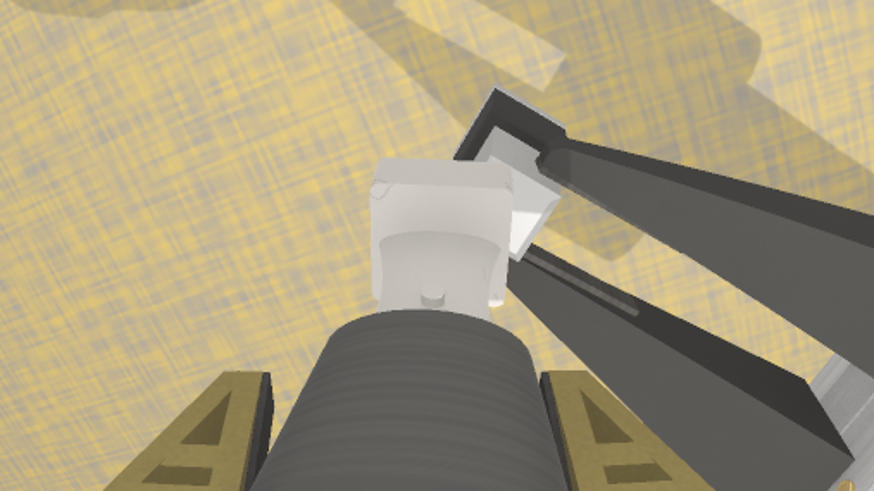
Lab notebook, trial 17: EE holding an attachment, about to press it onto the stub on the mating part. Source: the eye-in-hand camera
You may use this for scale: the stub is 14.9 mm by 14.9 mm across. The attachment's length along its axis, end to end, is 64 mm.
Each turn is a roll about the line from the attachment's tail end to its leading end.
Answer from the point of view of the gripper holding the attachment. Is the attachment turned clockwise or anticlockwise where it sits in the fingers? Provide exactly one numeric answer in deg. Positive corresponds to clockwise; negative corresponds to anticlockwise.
0

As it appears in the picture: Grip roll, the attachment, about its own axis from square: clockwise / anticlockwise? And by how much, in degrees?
0°

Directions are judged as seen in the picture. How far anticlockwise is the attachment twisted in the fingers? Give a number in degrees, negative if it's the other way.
0
